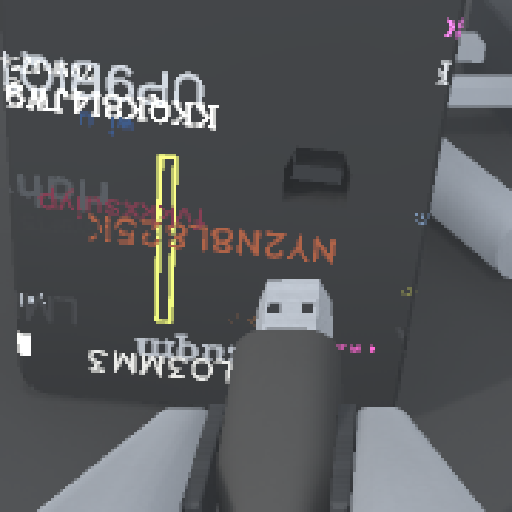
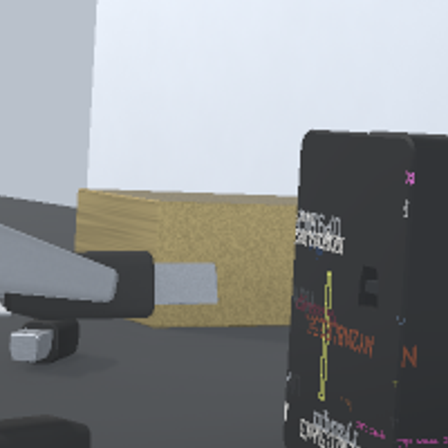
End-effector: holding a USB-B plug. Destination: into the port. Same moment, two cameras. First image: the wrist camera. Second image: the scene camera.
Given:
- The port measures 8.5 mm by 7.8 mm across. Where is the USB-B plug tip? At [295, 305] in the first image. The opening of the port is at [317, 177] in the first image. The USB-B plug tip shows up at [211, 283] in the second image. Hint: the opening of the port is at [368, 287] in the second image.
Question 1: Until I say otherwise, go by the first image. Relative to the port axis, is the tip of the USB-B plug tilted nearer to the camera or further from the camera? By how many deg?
nearer, 2.2°

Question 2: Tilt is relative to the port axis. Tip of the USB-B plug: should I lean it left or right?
Left.

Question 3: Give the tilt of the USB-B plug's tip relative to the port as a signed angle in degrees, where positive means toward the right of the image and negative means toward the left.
+2.2°

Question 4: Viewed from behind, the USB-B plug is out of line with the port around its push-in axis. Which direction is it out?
Counterclockwise

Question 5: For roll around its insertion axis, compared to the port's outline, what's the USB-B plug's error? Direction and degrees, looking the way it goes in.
Counterclockwise 8.2°
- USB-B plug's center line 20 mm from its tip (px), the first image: [284, 421]
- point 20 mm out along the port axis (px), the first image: [316, 257]
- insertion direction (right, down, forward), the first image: [-0.04, -0.64, 0.77]
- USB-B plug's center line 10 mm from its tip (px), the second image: [158, 284]
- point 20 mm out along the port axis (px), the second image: [269, 285]
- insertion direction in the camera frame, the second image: [0.93, 0.04, 0.37]
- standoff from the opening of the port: 30.5 mm
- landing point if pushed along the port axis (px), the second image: [363, 286]
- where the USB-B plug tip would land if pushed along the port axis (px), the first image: [300, 176]

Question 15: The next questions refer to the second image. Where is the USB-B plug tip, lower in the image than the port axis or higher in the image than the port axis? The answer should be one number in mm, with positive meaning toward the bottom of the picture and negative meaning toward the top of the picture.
-0.1
